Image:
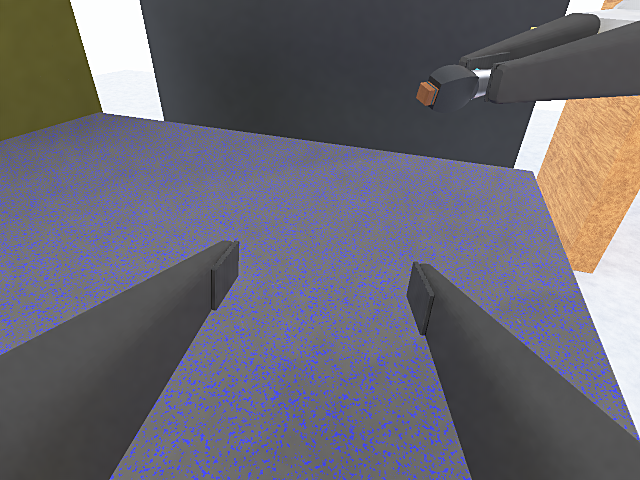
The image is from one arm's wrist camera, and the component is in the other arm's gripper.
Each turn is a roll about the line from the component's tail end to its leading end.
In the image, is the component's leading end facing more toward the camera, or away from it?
Toward
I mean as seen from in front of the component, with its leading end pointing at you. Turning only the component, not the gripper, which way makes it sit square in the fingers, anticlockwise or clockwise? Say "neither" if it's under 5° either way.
Anticlockwise
